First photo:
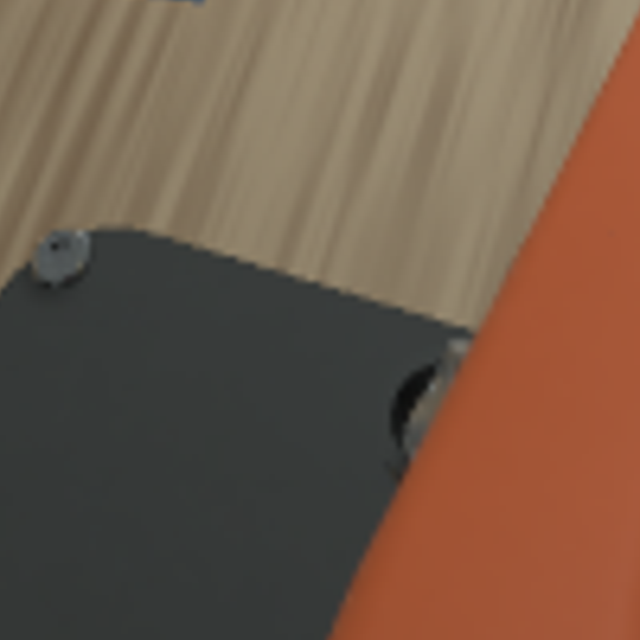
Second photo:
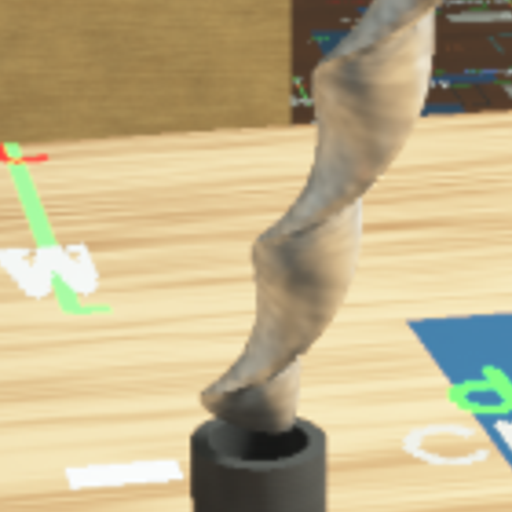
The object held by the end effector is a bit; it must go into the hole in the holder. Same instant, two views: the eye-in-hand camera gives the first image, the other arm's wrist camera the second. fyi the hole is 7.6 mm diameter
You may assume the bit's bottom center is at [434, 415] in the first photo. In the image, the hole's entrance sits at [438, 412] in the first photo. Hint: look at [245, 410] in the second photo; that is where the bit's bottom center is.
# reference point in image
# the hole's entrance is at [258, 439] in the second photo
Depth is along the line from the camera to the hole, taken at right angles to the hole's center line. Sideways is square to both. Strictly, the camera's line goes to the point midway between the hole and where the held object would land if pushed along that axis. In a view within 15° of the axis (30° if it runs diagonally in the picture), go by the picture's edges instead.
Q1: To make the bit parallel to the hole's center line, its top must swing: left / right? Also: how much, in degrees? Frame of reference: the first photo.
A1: left, 29 deg
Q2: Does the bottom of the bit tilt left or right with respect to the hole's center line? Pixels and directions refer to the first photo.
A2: left
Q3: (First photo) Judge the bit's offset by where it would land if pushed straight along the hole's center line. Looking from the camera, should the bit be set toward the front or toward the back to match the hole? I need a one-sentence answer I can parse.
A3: It should be set toward the back.
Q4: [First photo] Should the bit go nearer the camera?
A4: No
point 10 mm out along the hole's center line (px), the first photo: [419, 368]
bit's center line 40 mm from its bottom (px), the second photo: [380, 55]
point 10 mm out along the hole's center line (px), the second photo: [256, 313]
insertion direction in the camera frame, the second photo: [0.04, 0.98, 0.20]
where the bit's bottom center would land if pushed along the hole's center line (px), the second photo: [246, 442]
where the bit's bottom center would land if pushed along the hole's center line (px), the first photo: [439, 425]
